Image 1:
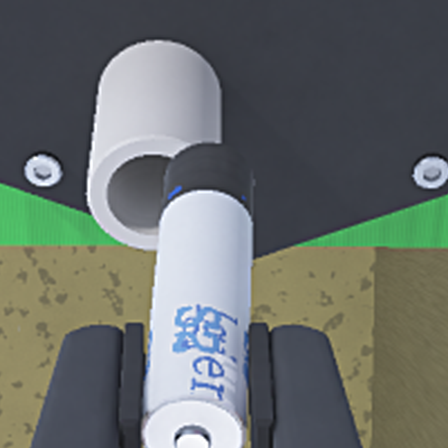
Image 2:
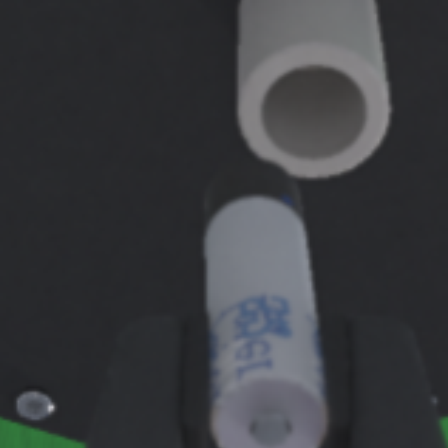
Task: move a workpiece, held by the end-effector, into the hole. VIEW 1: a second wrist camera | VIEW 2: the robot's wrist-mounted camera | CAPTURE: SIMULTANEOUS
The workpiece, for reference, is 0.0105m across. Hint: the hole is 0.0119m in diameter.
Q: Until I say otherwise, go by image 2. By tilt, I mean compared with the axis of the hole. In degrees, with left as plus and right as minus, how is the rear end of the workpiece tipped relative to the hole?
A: -2.1°

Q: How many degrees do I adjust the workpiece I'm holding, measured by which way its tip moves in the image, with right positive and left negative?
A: 2.1°

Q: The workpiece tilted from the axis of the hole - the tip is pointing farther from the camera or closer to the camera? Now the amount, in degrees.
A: 3.4 degrees farther

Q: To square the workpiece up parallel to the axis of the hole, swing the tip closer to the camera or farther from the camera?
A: Closer

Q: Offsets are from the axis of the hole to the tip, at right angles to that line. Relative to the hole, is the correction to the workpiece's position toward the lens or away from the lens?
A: Toward the lens
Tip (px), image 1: [209, 177]
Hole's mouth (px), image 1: [153, 195]
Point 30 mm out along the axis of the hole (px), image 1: [145, 340]
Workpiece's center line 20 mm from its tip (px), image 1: [202, 283]
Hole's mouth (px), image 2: [314, 113]
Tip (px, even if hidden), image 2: [252, 198]
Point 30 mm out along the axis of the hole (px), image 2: [323, 258]
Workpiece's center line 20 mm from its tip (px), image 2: [259, 289]
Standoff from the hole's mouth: 0.7 cm
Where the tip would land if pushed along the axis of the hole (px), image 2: [252, 167]
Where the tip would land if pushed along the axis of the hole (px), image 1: [209, 148]

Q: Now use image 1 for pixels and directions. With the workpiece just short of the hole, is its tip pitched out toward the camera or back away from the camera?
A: Out toward the camera

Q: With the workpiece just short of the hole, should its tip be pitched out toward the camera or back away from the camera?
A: Back away from the camera
